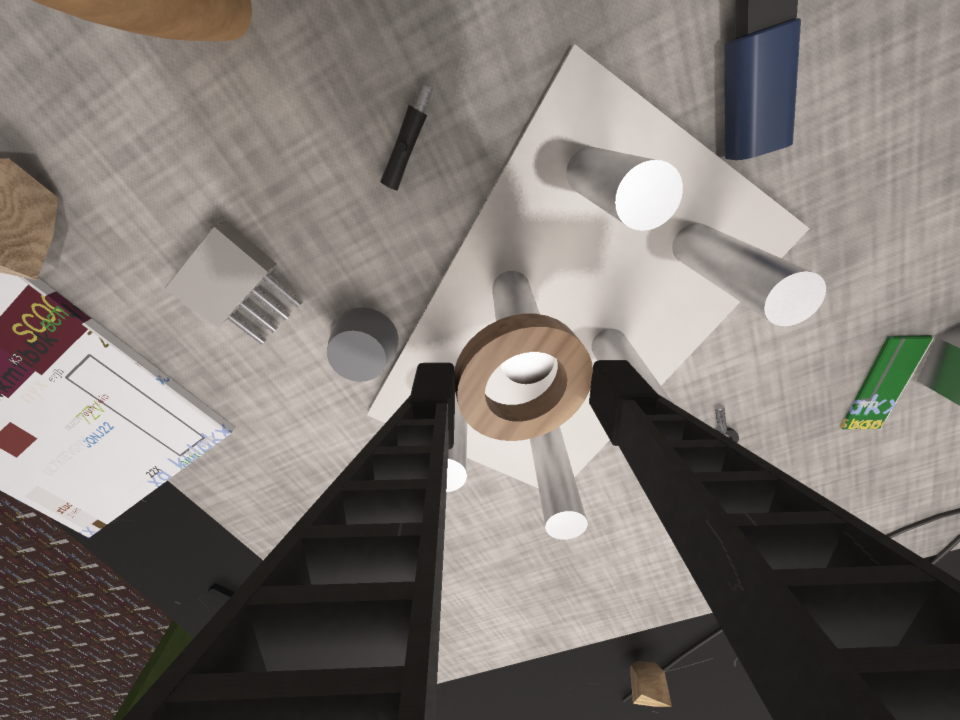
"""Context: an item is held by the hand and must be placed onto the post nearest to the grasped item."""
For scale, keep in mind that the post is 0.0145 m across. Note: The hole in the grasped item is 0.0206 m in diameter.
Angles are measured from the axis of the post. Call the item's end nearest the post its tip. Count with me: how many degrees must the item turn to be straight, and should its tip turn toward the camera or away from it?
6 degrees, away from the camera.

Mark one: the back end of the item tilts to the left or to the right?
right

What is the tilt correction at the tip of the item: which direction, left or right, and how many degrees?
Right, 9°

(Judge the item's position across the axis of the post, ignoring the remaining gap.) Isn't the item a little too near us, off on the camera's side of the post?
Yes

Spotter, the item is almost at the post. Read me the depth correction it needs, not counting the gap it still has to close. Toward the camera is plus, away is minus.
-0.7 mm

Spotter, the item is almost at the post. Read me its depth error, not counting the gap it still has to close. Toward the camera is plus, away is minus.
+0.7 mm

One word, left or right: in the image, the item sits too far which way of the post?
left

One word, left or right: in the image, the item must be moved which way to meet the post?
right

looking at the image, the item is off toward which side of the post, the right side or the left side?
the left side
